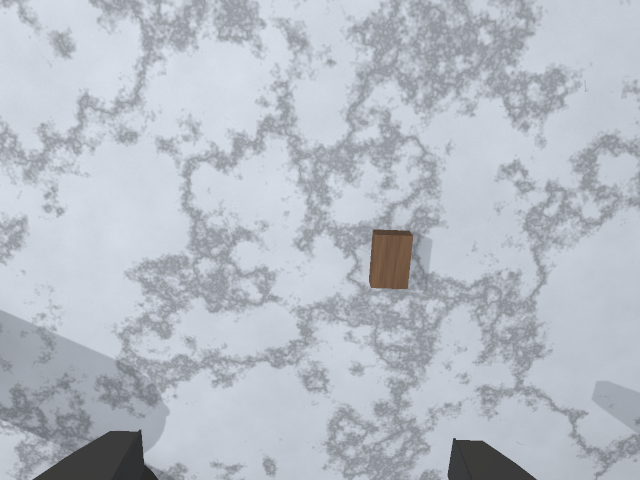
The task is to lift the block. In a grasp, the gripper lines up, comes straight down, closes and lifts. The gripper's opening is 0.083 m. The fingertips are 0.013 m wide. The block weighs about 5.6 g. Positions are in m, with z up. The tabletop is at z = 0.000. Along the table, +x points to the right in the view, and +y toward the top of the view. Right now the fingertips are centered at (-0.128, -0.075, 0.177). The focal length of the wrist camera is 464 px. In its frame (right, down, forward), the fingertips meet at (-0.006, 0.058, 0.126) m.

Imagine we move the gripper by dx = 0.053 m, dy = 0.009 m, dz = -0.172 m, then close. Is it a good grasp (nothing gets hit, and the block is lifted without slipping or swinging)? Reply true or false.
true

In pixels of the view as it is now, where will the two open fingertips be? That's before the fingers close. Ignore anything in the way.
(324, 233) and (457, 239)

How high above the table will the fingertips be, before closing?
0.005 m
